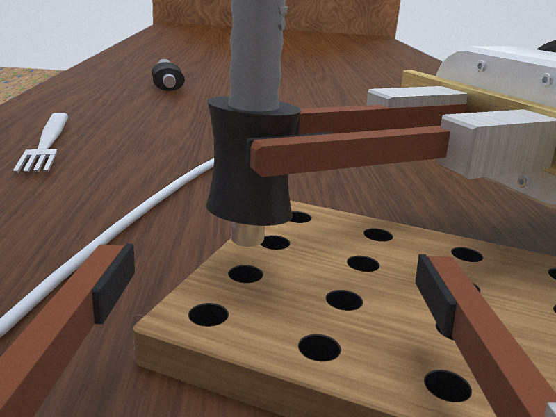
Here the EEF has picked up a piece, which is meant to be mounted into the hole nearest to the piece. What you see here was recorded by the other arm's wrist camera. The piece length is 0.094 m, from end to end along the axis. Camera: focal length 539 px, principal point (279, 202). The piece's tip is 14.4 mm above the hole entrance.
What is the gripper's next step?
It's lined up and straight, so guide it straight in.

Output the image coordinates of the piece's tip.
(247, 239)

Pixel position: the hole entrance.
(245, 273)

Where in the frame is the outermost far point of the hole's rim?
(246, 265)

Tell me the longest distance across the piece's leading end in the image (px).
32 px

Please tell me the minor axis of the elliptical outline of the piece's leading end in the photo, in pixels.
14 px

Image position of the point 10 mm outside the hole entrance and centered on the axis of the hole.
(246, 250)

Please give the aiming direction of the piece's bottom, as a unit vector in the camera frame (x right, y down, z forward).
[-0.07, 0.92, 0.39]

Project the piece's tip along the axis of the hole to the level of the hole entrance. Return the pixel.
(245, 273)
